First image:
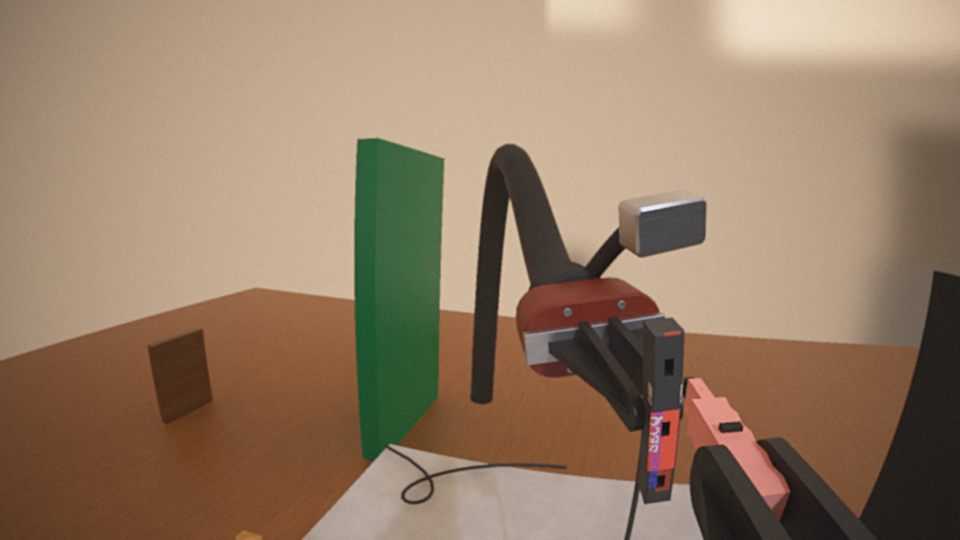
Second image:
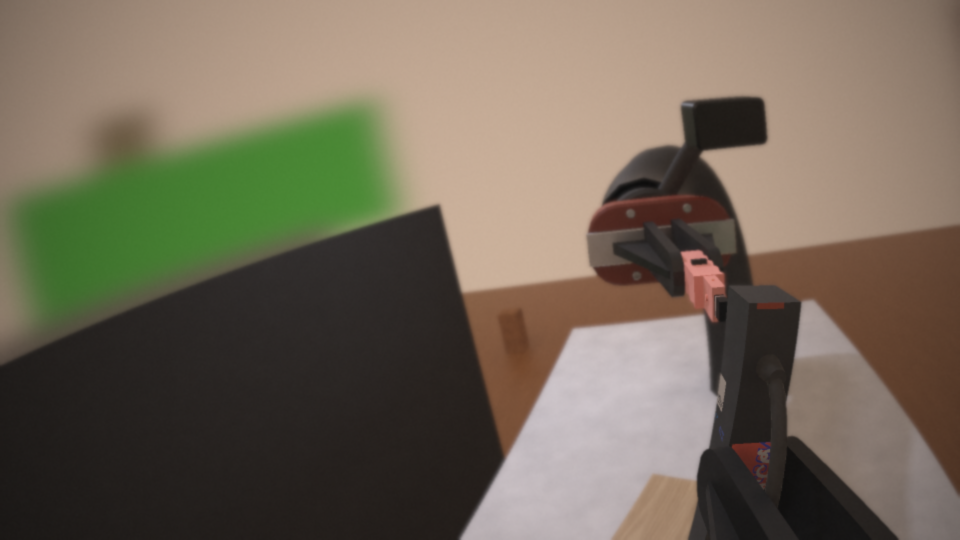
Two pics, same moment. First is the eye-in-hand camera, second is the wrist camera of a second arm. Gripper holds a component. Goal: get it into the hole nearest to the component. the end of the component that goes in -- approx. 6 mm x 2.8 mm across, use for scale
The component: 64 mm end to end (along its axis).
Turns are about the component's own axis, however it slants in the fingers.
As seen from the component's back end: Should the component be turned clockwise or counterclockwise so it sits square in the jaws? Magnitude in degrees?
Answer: 0°

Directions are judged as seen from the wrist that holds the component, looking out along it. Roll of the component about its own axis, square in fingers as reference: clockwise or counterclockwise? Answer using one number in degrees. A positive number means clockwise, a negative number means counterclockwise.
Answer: 0
